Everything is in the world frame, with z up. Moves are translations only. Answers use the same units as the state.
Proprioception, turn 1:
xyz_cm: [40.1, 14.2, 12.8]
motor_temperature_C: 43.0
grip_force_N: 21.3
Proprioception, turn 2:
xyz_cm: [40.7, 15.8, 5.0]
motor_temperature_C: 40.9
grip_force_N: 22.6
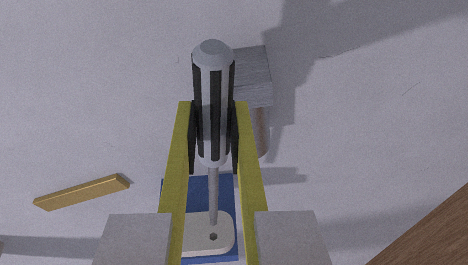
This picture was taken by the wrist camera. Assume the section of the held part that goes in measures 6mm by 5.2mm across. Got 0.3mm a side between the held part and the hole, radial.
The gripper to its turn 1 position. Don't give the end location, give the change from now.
[-0.6, -1.6, 7.8]
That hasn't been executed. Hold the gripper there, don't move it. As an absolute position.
[40.7, 15.8, 5.0]
